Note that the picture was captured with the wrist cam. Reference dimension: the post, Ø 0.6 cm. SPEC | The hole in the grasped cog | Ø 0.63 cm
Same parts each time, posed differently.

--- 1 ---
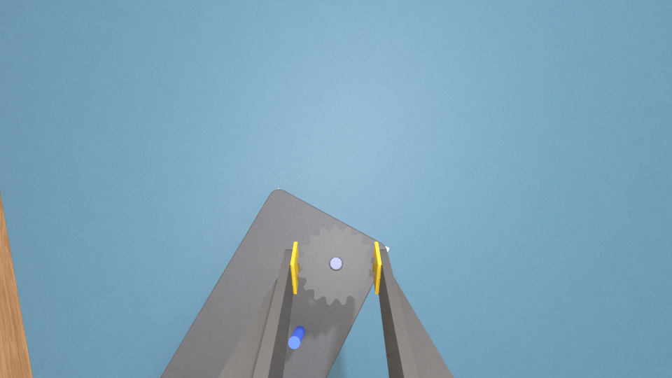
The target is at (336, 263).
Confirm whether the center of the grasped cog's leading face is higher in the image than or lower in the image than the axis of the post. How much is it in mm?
0.0 mm

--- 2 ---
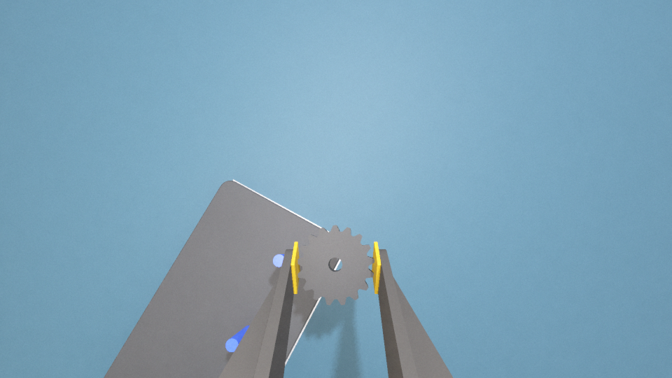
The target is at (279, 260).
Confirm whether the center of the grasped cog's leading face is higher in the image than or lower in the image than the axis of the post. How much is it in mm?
1.2 mm lower

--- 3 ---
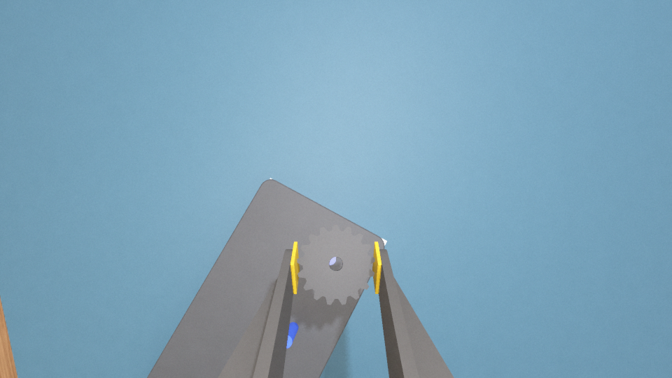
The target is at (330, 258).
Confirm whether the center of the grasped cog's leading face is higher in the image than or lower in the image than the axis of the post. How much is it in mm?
1.8 mm lower

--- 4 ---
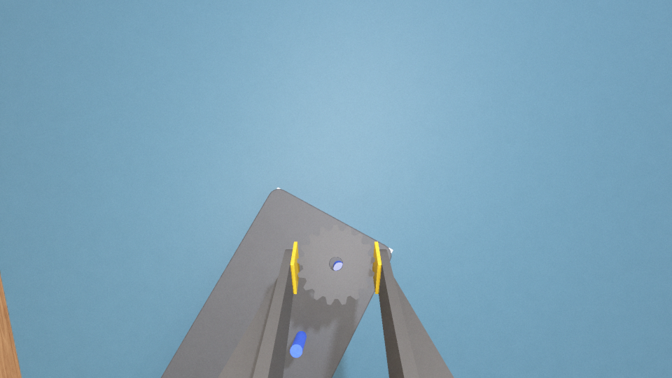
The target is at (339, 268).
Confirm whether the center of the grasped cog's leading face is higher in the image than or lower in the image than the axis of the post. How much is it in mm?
2.8 mm higher

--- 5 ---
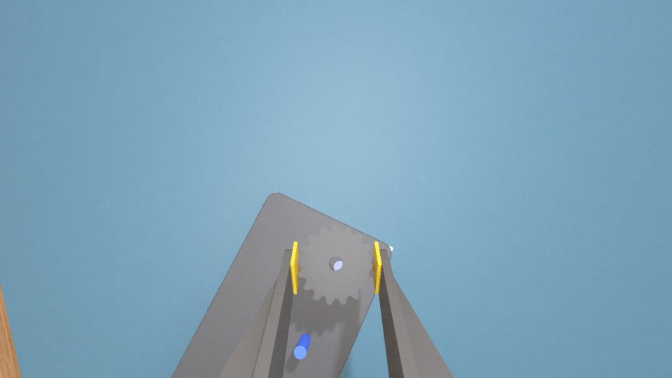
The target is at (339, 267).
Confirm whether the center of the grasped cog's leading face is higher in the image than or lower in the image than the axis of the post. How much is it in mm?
1.8 mm higher

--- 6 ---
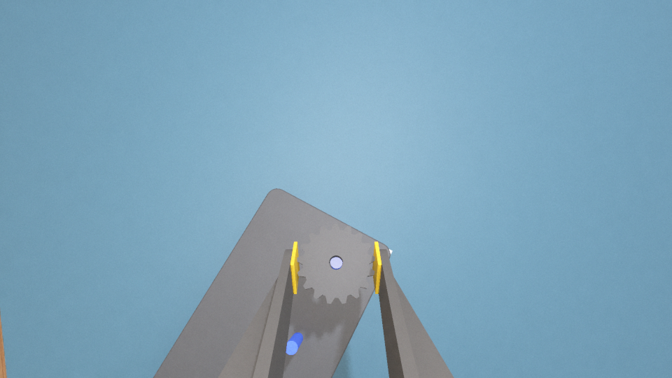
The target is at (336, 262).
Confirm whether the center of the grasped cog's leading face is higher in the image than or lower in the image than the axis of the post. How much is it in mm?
1.2 mm lower
